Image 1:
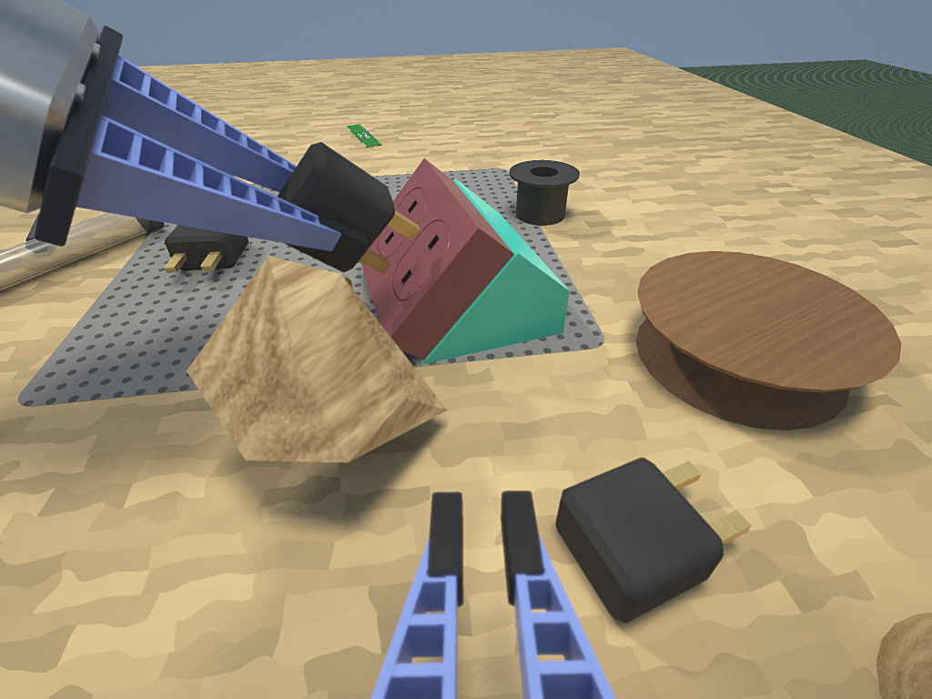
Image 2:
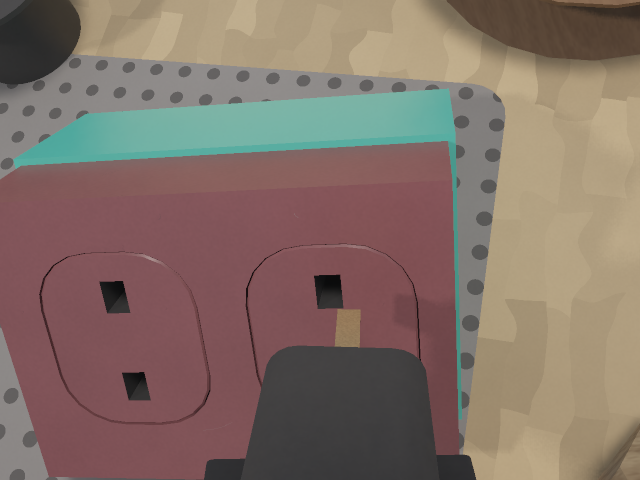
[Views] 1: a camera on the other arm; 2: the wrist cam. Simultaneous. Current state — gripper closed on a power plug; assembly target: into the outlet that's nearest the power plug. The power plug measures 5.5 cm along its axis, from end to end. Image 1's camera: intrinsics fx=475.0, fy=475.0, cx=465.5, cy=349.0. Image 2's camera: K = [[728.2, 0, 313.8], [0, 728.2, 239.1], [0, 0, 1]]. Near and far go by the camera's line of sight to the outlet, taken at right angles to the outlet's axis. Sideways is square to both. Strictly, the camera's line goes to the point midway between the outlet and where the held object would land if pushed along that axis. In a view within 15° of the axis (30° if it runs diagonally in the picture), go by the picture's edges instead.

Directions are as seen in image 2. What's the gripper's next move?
Swing the power plug's back end 3.6° to the left, pivoting on its tip. Twist it 5.2° anticlockwise, as seen from its back end. Move the power plug 4 mm to the left and 1 mm further from the camera. Then slide it straight in.
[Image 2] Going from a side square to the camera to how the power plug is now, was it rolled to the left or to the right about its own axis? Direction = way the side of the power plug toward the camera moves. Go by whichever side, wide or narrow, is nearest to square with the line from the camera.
left
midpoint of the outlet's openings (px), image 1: (419, 260)
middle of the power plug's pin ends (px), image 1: (401, 250)
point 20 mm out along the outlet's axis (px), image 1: (386, 239)
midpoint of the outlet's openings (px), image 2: (333, 340)
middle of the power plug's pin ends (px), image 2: (348, 375)
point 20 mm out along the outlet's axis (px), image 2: (321, 401)
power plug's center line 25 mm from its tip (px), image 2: (344, 470)
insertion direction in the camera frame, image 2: [0.13, -0.41, 0.90]
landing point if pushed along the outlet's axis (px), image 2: (354, 338)
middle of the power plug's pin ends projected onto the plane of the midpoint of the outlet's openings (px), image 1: (422, 263)
